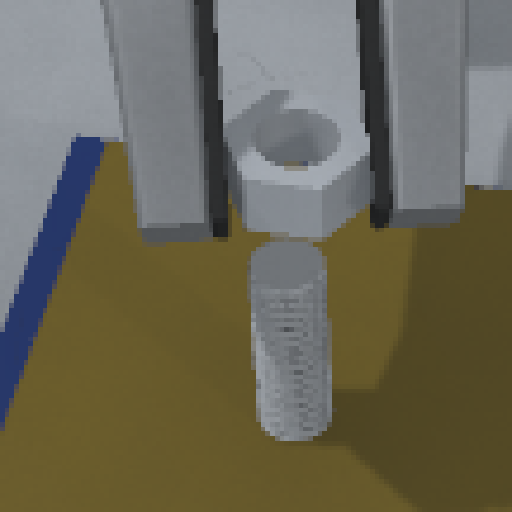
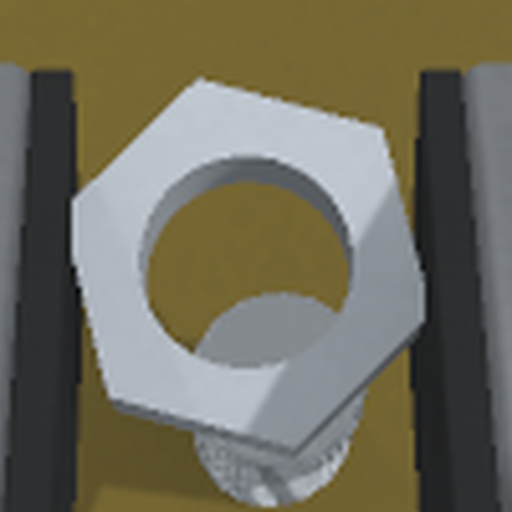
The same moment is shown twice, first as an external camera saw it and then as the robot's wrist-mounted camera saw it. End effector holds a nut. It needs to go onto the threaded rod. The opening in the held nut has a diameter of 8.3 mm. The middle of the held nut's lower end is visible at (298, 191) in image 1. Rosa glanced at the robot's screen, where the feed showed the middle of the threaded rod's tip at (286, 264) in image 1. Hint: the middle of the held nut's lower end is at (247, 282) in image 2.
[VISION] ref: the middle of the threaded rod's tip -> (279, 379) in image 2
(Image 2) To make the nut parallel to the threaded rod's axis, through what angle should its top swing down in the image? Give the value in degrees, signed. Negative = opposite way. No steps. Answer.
-1
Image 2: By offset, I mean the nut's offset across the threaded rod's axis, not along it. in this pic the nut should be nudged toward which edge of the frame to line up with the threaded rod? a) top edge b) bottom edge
b
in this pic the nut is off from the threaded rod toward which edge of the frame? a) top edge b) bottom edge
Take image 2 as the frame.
a
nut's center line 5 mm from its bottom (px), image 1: (297, 152)
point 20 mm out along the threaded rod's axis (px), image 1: (277, 115)
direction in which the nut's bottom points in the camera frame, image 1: [0.00, 0.67, 0.74]
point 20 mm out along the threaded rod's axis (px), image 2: (289, 318)
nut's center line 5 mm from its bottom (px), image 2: (246, 267)
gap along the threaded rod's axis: 12.3 mm
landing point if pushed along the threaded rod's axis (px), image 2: (244, 323)
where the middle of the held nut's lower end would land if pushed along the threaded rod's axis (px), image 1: (303, 281)
